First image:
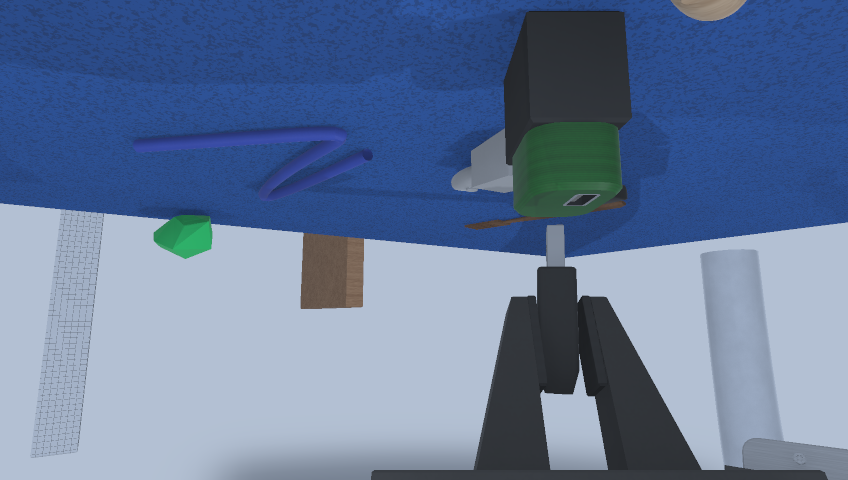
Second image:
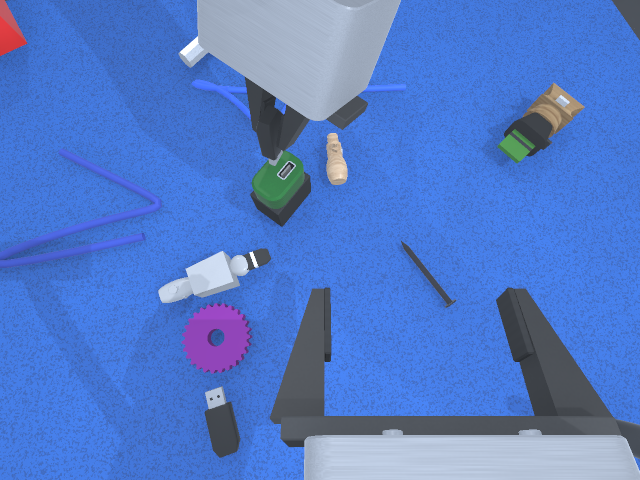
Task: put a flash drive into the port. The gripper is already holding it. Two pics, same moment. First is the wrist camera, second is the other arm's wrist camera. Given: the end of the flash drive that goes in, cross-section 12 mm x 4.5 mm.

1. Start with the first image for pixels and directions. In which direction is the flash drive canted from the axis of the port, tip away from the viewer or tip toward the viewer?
away

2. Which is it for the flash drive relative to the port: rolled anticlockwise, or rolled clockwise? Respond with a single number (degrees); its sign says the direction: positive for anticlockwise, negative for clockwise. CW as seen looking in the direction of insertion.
12.2

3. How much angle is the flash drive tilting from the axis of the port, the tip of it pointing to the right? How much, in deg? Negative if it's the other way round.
1.1

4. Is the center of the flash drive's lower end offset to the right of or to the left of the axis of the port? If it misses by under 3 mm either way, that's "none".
left

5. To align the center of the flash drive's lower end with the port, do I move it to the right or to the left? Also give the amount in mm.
right, 8 mm

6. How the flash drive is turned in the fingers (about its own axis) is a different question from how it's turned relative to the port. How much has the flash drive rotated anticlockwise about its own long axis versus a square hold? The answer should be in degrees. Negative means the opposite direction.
12.1
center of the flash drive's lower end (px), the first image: (554, 230)
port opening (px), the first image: (580, 200)
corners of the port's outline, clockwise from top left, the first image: (565, 205), (578, 194), (597, 194), (582, 205)
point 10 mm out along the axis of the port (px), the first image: (582, 234)
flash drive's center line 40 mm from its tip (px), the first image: (557, 377)
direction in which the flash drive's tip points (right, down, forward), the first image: [0.04, -0.97, 0.24]
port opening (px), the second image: (286, 170)
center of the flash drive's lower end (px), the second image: (276, 158)
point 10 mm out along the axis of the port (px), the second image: (285, 163)
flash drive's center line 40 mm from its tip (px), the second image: (269, 119)
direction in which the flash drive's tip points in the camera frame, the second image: [-0.02, 0.33, 0.94]
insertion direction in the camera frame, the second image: [-0.01, 0.25, 0.97]
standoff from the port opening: 9 mm
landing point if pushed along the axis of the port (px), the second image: (277, 164)
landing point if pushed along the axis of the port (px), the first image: (553, 200)

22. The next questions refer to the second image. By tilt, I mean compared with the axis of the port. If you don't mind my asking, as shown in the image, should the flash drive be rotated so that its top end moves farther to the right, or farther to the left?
Its top end should move 1.7° farther to the left.
